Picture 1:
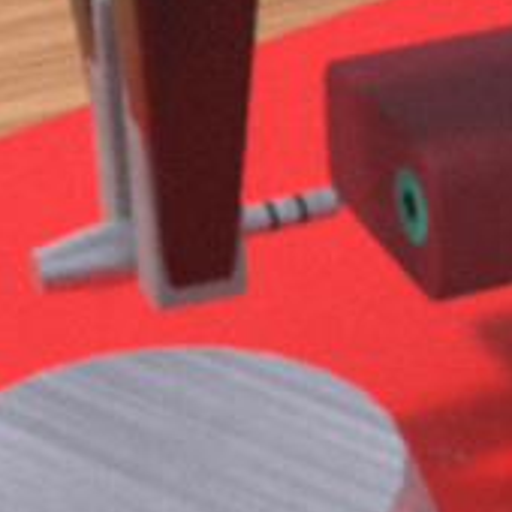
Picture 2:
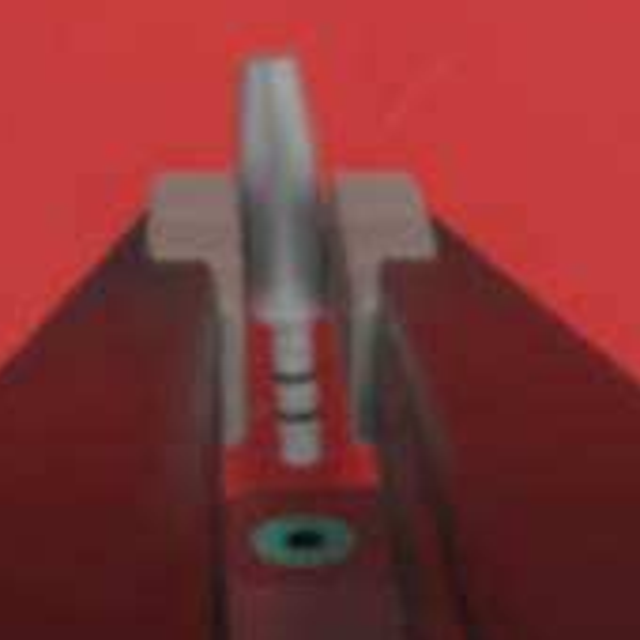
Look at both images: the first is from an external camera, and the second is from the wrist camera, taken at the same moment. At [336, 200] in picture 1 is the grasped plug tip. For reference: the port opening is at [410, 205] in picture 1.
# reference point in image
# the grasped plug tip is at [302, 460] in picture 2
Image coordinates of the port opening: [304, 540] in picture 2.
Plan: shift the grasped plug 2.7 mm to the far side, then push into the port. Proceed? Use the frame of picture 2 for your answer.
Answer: Not yet. Tilt the grasped plug's tail end 3 degrees right, pivoting on its tip. Then make that move, and guide it straight in.
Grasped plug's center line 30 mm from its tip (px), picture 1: [81, 262]
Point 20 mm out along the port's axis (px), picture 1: [244, 242]
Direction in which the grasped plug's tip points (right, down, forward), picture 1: [0.88, -0.24, 0.42]
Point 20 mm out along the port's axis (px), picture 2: [296, 327]
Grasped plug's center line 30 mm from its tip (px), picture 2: [273, 118]
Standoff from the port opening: 9.0 mm
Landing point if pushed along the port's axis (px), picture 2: [305, 555]
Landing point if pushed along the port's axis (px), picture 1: [410, 184]
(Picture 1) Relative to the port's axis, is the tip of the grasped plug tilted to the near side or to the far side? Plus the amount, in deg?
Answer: Far side, 2 degrees
